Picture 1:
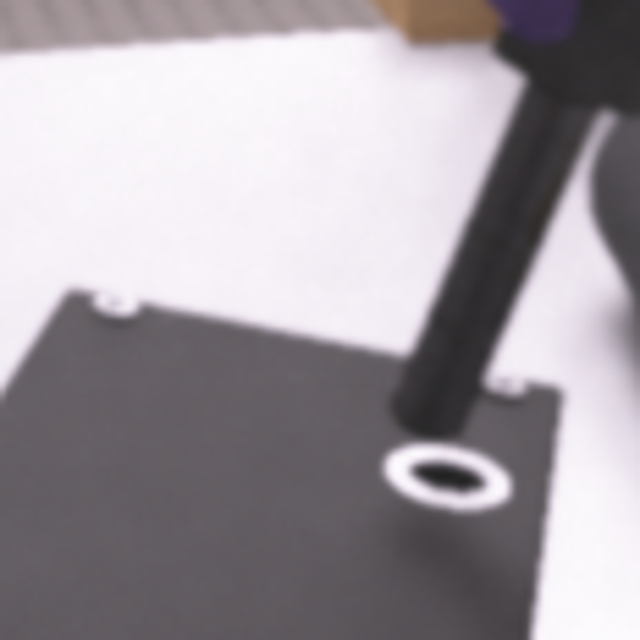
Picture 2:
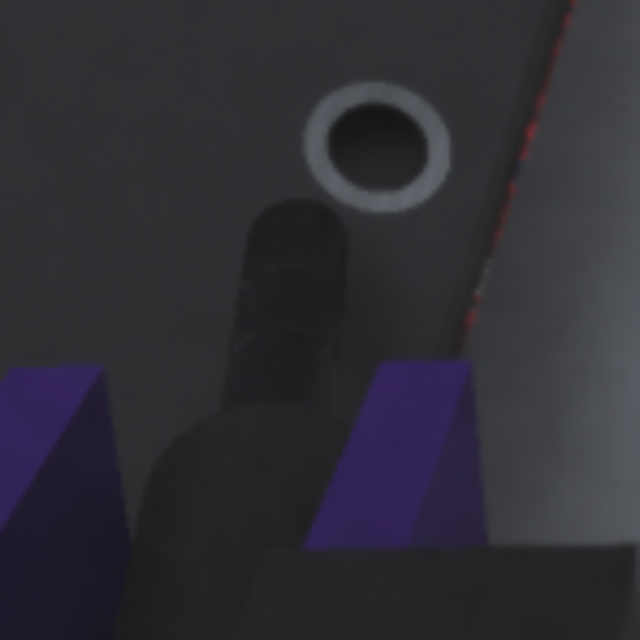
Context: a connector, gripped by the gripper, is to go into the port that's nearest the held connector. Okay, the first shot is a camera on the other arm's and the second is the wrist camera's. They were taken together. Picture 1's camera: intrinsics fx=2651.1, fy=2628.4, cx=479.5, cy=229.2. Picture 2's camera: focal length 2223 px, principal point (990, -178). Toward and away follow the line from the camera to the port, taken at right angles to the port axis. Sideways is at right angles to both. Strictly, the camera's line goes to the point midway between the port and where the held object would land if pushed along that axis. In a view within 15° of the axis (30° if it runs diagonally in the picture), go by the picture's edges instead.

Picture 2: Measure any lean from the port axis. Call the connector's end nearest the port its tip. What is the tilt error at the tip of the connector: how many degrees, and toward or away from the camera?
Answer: 7° away from the camera
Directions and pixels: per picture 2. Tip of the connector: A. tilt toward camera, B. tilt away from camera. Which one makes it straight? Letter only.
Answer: A
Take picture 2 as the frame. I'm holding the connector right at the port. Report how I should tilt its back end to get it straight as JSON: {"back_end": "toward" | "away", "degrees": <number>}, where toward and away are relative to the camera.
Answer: {"back_end": "away", "degrees": 7}
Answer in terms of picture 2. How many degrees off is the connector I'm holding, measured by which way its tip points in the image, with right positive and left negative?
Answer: -10°
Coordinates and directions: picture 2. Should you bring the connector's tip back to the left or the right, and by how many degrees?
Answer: The right, 10°
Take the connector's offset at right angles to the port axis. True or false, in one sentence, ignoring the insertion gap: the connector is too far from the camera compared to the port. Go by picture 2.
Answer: True, it is too far from the camera.
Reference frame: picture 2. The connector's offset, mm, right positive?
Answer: -2 mm
